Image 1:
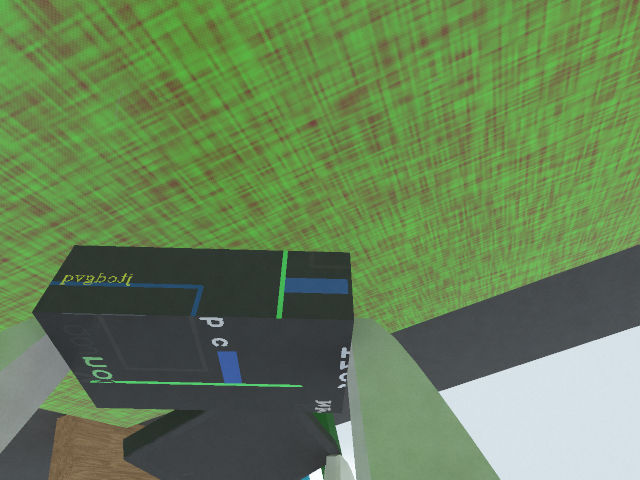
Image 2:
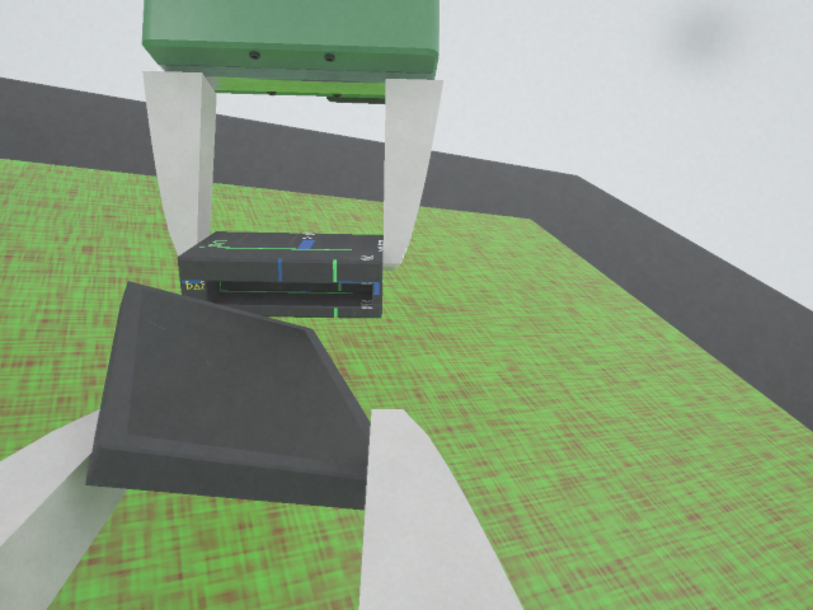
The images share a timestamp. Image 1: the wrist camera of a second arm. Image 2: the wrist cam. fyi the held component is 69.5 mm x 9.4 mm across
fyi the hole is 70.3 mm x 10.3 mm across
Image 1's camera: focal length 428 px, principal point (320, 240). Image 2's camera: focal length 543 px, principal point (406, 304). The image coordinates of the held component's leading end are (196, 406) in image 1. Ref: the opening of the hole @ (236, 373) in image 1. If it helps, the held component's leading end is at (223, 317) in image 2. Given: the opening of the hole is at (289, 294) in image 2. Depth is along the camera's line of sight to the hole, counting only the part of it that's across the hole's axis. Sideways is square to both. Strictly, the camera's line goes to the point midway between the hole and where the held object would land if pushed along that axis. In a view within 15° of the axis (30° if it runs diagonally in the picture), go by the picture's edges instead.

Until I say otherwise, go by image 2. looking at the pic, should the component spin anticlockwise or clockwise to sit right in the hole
anticlockwise

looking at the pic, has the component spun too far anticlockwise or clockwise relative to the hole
clockwise

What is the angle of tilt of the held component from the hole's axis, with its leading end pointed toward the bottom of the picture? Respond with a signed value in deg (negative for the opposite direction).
-3

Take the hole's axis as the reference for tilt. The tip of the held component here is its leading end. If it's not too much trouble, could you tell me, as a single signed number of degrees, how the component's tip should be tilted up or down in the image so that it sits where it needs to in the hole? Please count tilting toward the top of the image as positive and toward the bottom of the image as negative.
-3°

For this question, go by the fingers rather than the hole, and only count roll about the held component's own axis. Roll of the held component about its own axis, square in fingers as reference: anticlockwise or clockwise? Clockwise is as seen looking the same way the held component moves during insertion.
clockwise

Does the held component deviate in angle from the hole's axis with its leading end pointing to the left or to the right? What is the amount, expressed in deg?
21° left

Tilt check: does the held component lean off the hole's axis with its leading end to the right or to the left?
left
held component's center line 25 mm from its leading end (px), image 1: (224, 429)
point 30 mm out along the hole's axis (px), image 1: (243, 410)
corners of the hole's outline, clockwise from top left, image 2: (205, 281), (372, 284), (371, 307), (207, 304)
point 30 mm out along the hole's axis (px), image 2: (276, 319)
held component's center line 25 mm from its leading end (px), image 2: (230, 344)
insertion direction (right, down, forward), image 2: [-0.03, -0.33, 0.94]
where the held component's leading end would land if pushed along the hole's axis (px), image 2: (242, 294)
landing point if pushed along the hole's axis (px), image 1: (183, 371)

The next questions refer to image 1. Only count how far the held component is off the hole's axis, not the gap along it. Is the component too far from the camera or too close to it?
Too far from the camera, by 8.4 mm.

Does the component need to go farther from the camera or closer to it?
Closer to the camera, by 8.4 mm.
